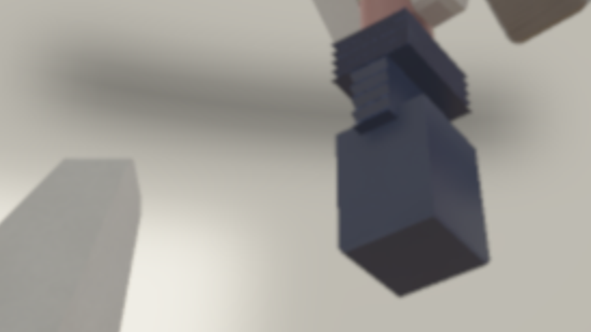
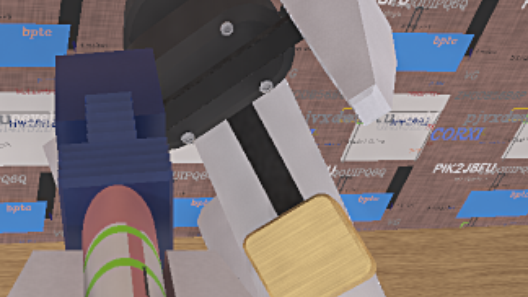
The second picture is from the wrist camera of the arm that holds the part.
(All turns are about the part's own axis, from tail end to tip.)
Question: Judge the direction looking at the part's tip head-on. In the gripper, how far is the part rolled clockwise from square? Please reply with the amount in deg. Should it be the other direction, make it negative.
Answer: 4.7
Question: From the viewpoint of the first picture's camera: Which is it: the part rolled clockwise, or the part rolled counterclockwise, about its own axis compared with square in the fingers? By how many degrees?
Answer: clockwise, 4.7°
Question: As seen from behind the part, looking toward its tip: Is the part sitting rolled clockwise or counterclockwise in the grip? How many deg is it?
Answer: counterclockwise, 4.7°
